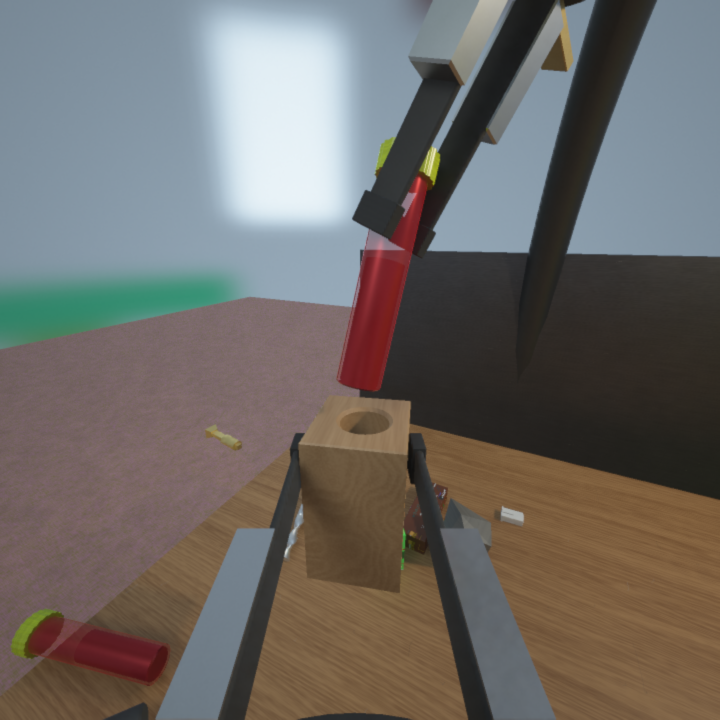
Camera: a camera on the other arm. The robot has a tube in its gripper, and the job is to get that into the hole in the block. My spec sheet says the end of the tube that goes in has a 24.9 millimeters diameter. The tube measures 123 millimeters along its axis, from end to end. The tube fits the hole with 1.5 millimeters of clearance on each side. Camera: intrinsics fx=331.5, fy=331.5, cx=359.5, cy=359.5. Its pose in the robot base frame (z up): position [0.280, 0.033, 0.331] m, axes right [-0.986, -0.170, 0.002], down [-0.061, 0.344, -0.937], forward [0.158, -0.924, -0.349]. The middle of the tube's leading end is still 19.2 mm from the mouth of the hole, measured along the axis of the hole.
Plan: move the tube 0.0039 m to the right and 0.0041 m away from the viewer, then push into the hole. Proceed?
Not yet. That move goes the wrong way. Tilt the tube's tail end 12 deg to the left and 11 deg toward the viewer, pivoting on its tip. Move the tube 0.0039 m to the right and 0.0041 m toward the viewer. Then guide it straight in.
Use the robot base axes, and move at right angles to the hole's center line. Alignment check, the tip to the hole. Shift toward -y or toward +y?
+y
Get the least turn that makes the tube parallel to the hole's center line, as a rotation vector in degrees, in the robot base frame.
[-13, 10, 0]
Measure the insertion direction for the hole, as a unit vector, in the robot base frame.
[-0.01, 0.03, -1.00]
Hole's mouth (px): (364, 419)
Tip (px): (357, 385)
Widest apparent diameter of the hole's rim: 50 px
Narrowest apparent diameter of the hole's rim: 24 px
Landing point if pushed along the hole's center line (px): (357, 416)
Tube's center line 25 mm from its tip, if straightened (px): (357, 341)
